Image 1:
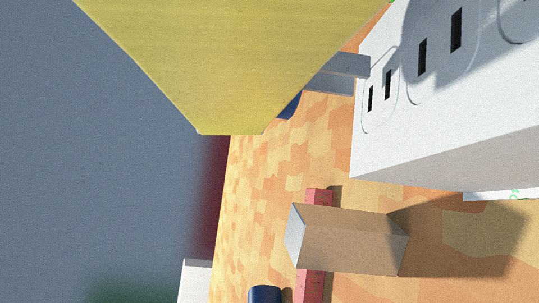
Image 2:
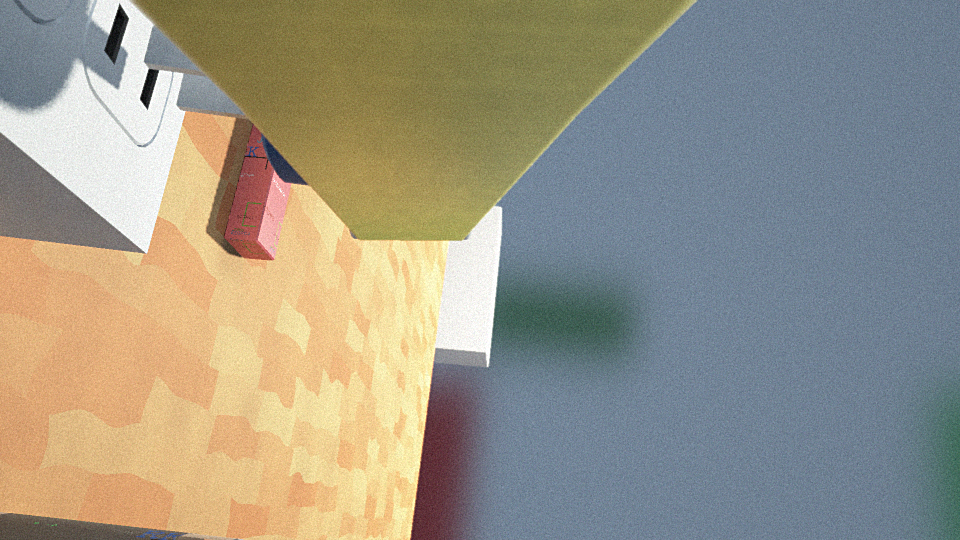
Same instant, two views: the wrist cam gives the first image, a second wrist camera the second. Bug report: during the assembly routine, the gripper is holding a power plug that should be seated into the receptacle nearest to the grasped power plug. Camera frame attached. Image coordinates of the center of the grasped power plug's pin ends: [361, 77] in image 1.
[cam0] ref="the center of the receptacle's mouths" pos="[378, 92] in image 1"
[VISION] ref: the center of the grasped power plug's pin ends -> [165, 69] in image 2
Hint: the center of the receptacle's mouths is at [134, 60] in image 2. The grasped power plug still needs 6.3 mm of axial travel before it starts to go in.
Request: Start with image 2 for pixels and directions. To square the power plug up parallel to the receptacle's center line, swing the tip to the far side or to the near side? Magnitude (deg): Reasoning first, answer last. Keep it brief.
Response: If it were straight, the power plug would be seen about 67° from end-on
It's seen about 67° from end-on
Its tail end leans 67 - 67 = 0°
=> 0°
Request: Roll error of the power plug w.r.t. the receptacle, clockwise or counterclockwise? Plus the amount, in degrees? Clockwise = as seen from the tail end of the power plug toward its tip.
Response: 4° counterclockwise
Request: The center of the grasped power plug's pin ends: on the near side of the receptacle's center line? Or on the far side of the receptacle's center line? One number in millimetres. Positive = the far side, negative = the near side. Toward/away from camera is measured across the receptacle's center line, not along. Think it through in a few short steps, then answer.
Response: Image 2: tip at [165, 69], receptacle at [134, 60]
Image 1: tip at [361, 77], receptacle at [378, 92]
Let g be the gap along the axis, d the offset away from image 2's camera, and s the offset downward in image 2
s ≈ 0.7 mm
In image 2 it looks 4.2 mm out along the axis: 0.91 g + 0.43 d = 4.2
In image 1 it looks -3.3 mm across the axis (down is positive): 0.8 d - 0.6 s = -3.3
Solving: g = 6.3 mm, d = -3.6 mm
=> -3.6
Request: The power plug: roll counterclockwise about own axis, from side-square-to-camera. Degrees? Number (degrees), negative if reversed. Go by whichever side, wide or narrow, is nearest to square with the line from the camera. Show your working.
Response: Across its tip, its midline runs from [161, 87] to [170, 50]
Square to the camera, that would run from [165, 90] to [166, 47]
So it's rolled about 27° clockwise
=> -27
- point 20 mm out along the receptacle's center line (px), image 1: [311, 82]
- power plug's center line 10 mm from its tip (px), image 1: [327, 72]
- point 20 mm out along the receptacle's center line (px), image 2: [264, 78]
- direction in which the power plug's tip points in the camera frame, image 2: [-0.99, -0.12, -0.06]
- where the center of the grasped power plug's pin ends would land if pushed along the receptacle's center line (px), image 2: [123, 63]
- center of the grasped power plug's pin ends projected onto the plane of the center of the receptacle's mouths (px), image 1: [382, 81]
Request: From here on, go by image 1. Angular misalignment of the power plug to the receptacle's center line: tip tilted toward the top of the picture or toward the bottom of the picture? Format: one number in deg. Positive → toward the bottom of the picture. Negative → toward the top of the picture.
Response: 0
